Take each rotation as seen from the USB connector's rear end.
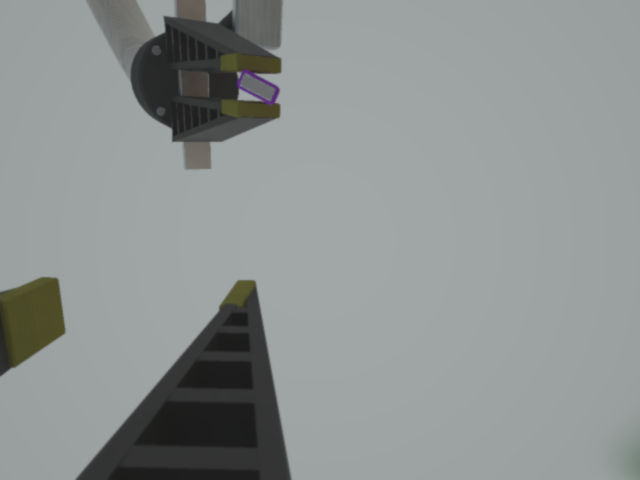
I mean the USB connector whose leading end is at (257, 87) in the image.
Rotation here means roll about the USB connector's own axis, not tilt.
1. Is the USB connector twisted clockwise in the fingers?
No
